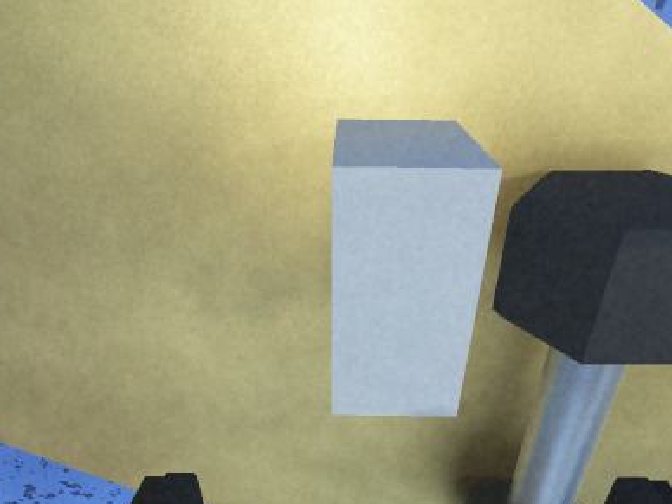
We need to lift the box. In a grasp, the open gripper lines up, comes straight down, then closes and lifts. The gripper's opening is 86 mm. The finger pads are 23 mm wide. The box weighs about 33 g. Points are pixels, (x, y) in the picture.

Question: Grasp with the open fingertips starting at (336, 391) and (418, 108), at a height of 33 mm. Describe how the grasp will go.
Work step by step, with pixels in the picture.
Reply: Way in: clear.
The fingers overlap it by 24 mm from their tips.
Width at the pads: 70 mm
Once gripped, the pads press on it about 5° from head-on.
Weight: about 33 g
Center of mass: (395, 264), 8 mm horizontally from the middle of where it's gripped
The pads can hold that.
Answer: It's held firmly, and lifts cleanly.
